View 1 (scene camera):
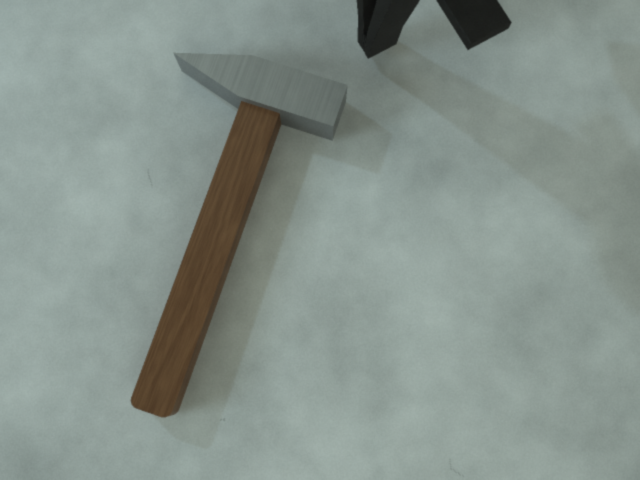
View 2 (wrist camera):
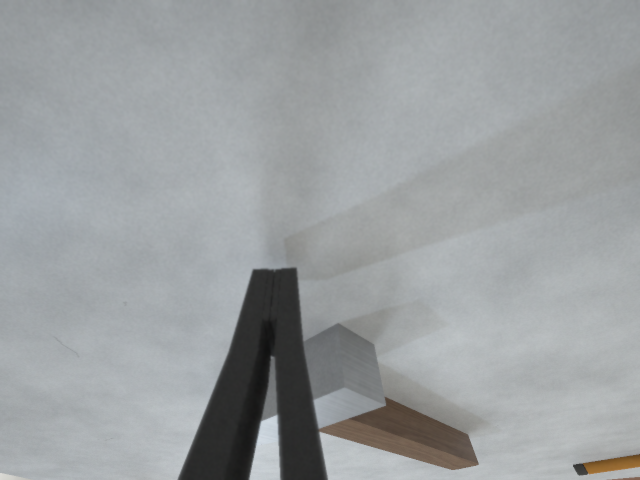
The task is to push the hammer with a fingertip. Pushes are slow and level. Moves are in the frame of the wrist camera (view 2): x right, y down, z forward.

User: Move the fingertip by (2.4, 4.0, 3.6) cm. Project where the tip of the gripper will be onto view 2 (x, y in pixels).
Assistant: (345, 368)

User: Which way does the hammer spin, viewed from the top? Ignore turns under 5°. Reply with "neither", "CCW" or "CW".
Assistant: CW
